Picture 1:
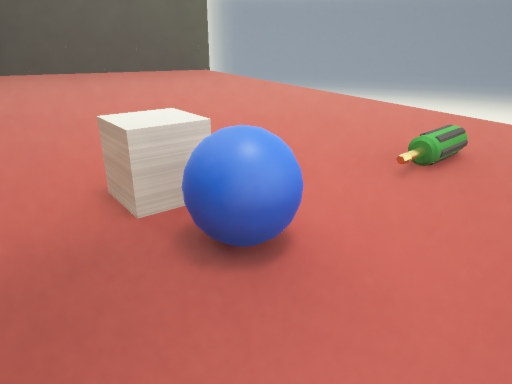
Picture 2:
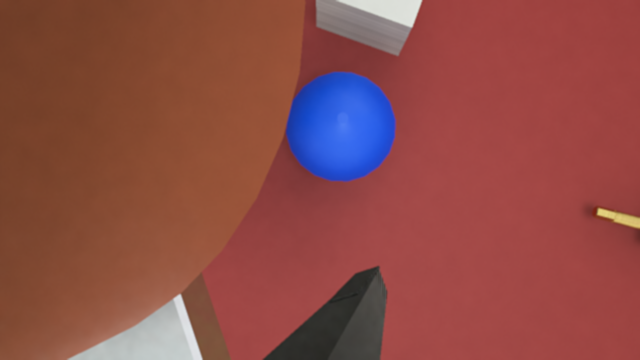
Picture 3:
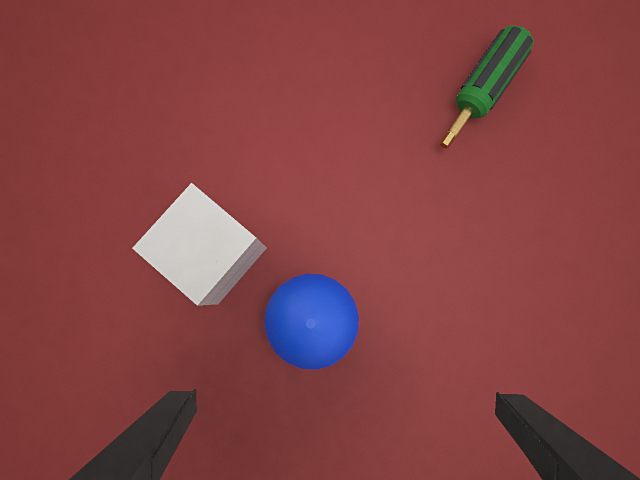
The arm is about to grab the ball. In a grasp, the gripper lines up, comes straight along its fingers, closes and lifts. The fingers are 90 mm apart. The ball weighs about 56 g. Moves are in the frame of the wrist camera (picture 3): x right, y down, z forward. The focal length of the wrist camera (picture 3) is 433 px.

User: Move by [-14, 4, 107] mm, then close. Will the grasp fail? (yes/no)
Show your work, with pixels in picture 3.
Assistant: Open fingertips: [226, 335] and [391, 337]
Their height above the table: 50 mm
Way in: clear.
The fingers overlap it by 5 mm from their tips.
They meet a corner or a slope.
That's too steep for friction to hold.
Answer: yes

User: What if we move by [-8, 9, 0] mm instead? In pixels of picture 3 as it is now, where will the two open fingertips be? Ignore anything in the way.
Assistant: [170, 430] and [469, 433]

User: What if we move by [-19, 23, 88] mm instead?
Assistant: [208, 380] and [386, 382]

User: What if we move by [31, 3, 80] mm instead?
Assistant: [307, 346] and [492, 347]
